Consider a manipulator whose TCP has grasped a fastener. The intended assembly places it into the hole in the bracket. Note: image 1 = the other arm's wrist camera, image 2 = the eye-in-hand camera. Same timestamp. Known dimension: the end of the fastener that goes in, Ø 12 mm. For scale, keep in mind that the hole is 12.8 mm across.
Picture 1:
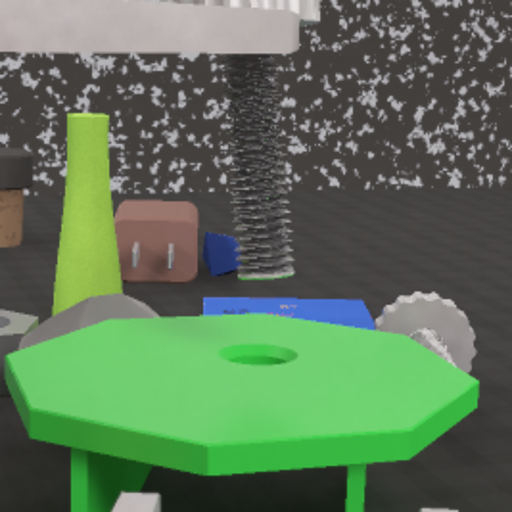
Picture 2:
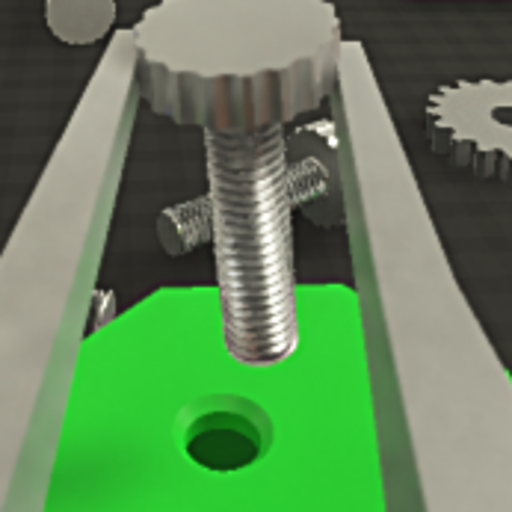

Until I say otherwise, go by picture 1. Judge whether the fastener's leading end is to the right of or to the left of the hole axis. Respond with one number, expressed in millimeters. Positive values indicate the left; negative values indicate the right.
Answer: -1
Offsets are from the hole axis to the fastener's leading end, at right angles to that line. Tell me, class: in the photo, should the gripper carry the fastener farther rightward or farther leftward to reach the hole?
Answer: It should carry it farther leftward.
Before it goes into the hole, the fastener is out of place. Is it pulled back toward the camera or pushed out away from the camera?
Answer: Pulled back
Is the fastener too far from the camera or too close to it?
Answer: Too close to the camera, by 5 mm.
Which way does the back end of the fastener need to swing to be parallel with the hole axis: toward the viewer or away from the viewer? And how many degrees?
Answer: 6° toward
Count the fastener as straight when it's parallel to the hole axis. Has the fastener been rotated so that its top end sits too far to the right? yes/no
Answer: no
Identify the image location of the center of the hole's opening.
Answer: (257, 354)
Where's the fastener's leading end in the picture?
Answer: (266, 276)
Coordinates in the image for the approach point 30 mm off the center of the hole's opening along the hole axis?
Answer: (261, 211)
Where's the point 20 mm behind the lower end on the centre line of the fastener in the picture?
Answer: (258, 176)
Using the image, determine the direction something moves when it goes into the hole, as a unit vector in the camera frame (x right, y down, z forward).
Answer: [-0.04, 0.97, 0.26]
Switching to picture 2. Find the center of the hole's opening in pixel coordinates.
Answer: (223, 430)
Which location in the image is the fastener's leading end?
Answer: (261, 341)
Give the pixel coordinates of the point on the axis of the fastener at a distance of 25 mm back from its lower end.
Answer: (250, 212)
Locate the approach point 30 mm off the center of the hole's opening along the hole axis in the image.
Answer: (232, 274)
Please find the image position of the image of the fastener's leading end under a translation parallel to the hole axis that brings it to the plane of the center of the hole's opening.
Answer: (254, 430)
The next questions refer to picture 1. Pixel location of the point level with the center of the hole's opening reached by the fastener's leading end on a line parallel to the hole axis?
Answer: (263, 360)
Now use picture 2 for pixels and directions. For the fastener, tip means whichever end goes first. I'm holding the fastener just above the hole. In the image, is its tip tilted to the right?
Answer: Yes
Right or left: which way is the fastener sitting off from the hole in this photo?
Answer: right
